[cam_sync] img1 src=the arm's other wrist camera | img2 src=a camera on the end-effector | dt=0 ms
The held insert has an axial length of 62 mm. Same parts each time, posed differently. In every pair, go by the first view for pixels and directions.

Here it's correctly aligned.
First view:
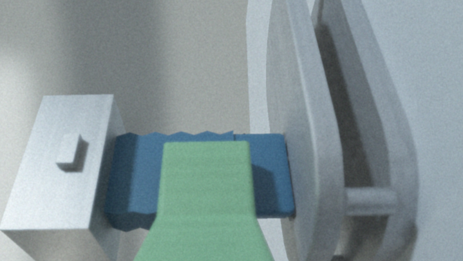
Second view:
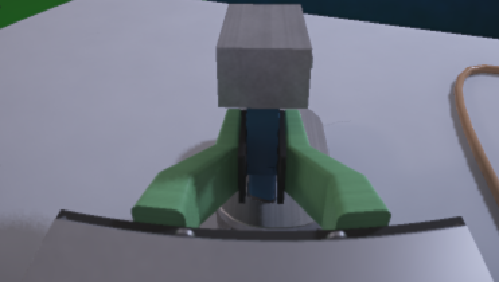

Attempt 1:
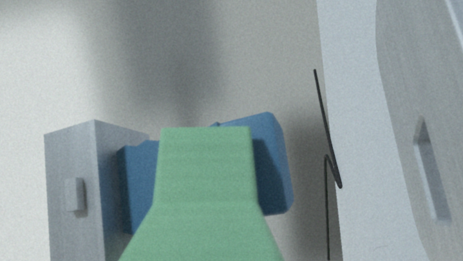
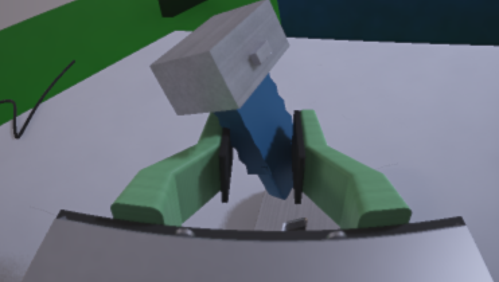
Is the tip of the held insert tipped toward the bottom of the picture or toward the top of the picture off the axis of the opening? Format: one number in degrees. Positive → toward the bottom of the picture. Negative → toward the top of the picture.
-5

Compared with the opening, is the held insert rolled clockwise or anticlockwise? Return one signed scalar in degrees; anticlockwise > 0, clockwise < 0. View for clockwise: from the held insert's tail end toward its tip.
-16

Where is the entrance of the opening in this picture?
(429, 172)

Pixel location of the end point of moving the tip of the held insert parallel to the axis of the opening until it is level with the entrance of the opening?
(425, 149)
